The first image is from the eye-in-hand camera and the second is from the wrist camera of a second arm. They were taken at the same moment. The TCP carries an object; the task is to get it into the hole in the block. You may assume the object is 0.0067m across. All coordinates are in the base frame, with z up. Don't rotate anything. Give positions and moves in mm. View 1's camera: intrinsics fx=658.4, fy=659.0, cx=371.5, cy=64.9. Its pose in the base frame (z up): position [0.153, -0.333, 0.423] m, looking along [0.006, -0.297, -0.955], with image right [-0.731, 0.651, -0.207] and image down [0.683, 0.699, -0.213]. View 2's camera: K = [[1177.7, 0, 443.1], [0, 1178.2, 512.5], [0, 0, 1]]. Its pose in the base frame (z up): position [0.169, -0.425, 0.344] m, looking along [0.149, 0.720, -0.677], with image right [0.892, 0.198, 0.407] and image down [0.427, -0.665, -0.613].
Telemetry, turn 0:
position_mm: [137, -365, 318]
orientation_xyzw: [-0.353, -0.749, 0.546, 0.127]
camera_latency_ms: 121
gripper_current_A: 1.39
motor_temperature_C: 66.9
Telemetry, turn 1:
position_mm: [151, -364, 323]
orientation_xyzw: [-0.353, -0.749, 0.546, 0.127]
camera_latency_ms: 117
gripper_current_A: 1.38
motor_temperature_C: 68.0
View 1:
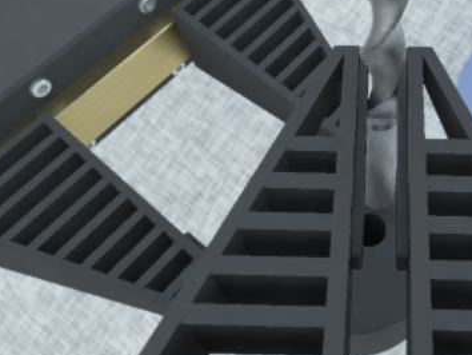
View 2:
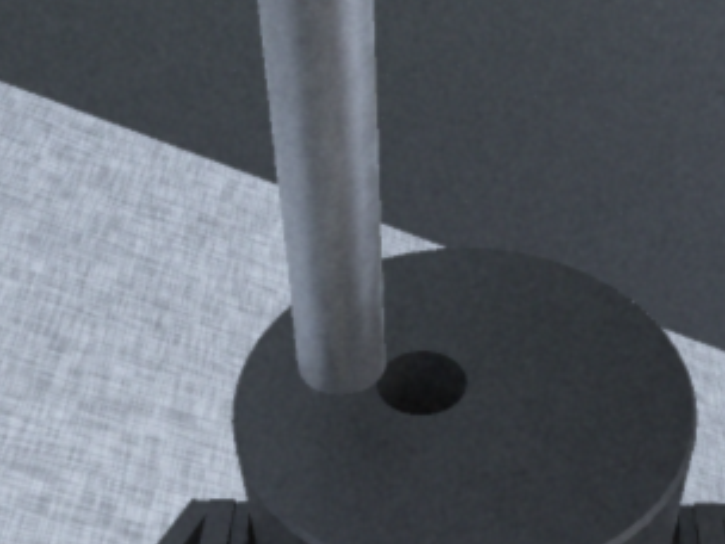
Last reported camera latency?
117 ms
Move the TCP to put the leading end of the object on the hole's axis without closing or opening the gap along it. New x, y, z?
[156, -361, 326]
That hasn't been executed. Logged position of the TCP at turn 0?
[137, -365, 318]
